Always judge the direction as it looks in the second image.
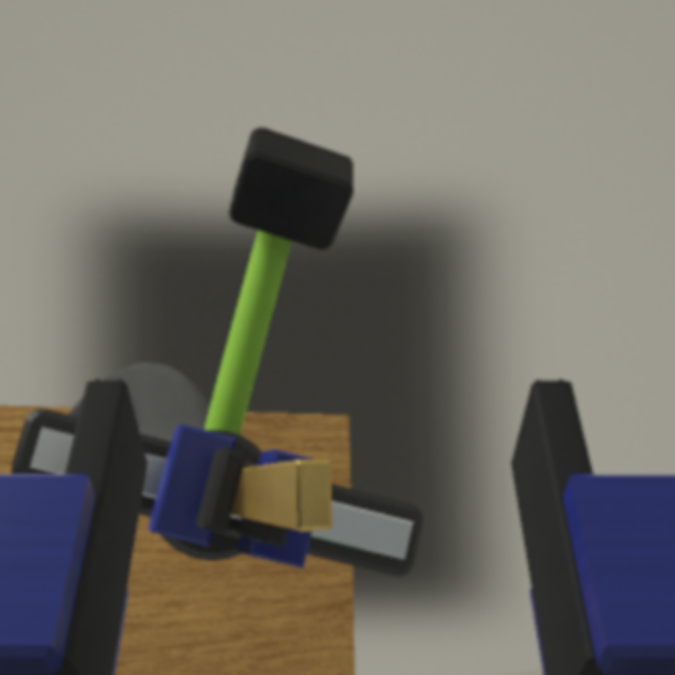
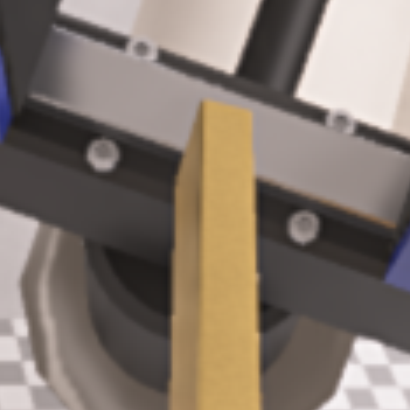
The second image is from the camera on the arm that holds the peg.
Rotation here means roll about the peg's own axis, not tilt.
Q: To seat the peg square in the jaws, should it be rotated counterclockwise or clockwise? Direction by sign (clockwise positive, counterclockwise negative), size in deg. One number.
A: -15.2
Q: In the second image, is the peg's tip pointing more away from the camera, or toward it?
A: away
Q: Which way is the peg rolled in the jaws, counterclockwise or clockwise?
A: clockwise
